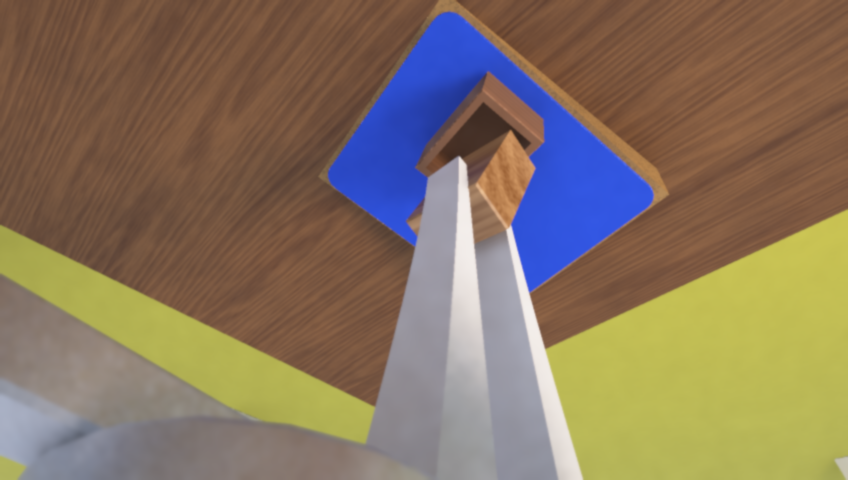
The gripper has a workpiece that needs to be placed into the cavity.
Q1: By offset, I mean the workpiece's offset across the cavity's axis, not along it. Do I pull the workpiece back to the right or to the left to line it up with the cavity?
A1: left
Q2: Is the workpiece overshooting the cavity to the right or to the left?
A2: right
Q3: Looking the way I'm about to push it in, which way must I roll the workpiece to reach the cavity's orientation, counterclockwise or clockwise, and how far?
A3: Counterclockwise, 14°.
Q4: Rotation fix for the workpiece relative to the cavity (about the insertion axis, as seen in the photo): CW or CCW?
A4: CCW
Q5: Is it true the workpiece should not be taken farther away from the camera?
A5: No
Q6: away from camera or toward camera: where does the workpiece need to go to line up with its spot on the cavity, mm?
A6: away from camera, 3.4 mm
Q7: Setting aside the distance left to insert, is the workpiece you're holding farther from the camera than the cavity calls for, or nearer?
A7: Nearer
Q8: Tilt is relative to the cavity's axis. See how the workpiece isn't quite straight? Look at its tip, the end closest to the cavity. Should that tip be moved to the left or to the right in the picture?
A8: Left
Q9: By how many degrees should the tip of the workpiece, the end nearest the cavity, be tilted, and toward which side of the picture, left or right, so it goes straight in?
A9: 10° to the left
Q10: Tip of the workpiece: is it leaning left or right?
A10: Right.
